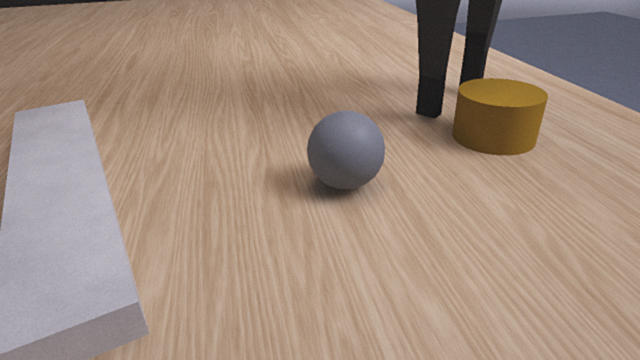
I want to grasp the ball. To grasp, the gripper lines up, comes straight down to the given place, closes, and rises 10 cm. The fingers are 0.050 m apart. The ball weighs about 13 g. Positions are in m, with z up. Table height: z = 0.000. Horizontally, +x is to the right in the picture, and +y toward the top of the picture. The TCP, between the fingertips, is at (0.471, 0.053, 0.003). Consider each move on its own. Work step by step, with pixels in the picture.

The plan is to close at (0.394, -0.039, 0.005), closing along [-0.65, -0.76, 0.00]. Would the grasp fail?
Open fingertips: (298, 194) and (367, 151)
Their height above the table: 0.005 m
Way in: clear.
The fingers overlap it by 0.029 m from their tips.
Width at the pads: 0.034 m
Once gripped, the pads press on it head-on.
Weight: about 13 g
Center of mass: (345, 150), 0.005 m horizontally from the middle of where it's gripped
The pads can hold that.
Answer: No

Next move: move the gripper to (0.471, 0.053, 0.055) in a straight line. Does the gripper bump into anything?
Path of the gripper's tip: (450, 100) to (462, 15)
Height above the table: 0.003 m to 0.055 m
Nothing is in the way.
Answer: No.

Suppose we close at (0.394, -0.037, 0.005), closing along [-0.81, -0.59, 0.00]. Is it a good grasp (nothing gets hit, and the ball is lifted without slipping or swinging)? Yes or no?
Open fingertips: (289, 187) and (374, 154)
Their height above the table: 0.005 m
Way in: clear.
The fingers overlap it by 0.030 m from their tips.
Width at the pads: 0.034 m
Once gripped, the pads press on it about 10° from head-on.
Weight: about 13 g
Center of mass: (345, 150), 0.006 m horizontally from the middle of where it's gripped
The pads can hold that.
Answer: Yes

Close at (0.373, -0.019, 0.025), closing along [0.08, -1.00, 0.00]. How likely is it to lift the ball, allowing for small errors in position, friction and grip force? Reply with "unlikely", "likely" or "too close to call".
Open fingertips: (287, 97) and (289, 137)
Their height above the table: 0.025 m
Way in: clear.
Between the pads: nothing. They close 0.004 m to the side of it.
Answer: unlikely

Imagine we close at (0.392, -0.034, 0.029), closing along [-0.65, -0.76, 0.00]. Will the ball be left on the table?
Open fingertips: (290, 139) and (363, 102)
Their height above the table: 0.029 m
Way in: clear.
The fingers overlap it by 0.005 m from their tips.
They meet a corner or a slope.
That's too steep for friction to hold.
Answer: Yes.

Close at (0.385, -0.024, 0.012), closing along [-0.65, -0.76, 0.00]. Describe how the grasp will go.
Open fingertips: (277, 164) and (346, 127)
Their height above the table: 0.012 m
Way in: clear.
The fingers overlap it by 0.011 m from their tips.
They only catch its edge, so the first finger pushes it aside.
Answer: A finger catches its edge, and pushes it aside.

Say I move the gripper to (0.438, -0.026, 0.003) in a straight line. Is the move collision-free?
Path of the gripper's tip: (450, 100) to (425, 160)
Height above the table: 0.003 m to 0.003 m
After 0.049 m, a finger hits the plastic cylinder at (476, 79).
Answer: No

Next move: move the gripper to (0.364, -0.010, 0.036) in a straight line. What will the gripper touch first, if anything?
Path of the gripper's tip: (450, 100) to (270, 87)
Height above the table: 0.003 m to 0.036 m
Nothing is in the way.
Answer: Nothing
